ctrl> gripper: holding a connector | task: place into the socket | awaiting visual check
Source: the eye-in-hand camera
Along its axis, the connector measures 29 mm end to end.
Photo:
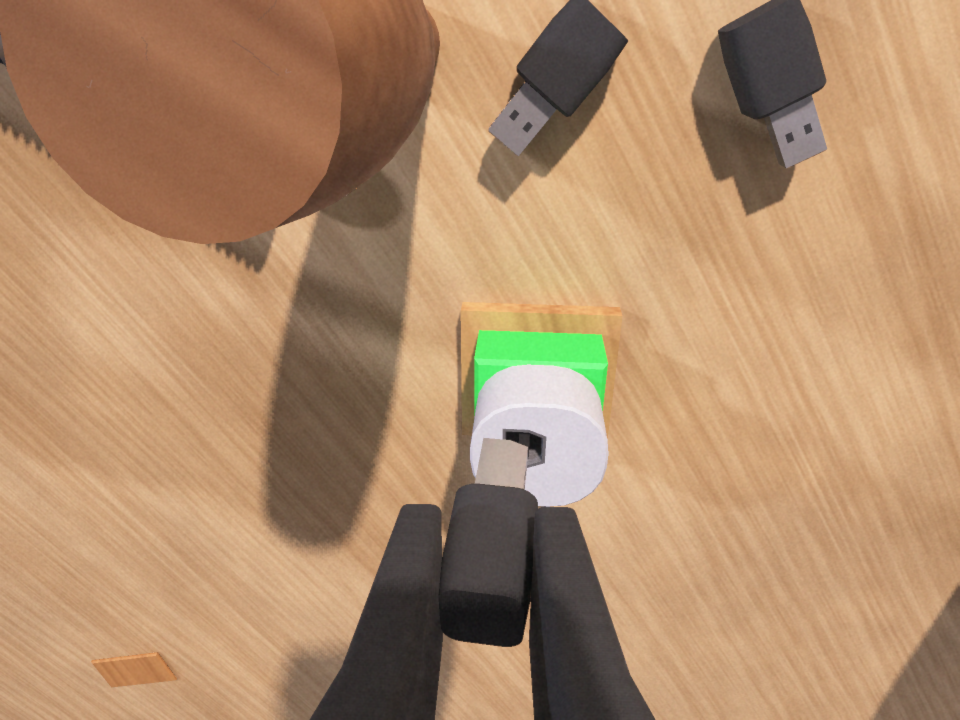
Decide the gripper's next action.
Swing the connector's back end 4 deg right and 11 deg toward the camera, pivoting on its tip. Shift the connector 3.3 mm right and 13.2 mm away from the camera. Then push it straight in.

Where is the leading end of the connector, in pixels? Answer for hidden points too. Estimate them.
(505, 455)

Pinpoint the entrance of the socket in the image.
(523, 449)

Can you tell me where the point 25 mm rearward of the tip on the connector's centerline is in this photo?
(485, 591)

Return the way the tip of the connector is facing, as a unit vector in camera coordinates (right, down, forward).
[0.14, -0.62, 0.77]

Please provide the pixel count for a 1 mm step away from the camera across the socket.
4.0

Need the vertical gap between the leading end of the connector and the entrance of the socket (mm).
20.1 mm

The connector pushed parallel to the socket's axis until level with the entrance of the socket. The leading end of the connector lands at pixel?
(509, 393)
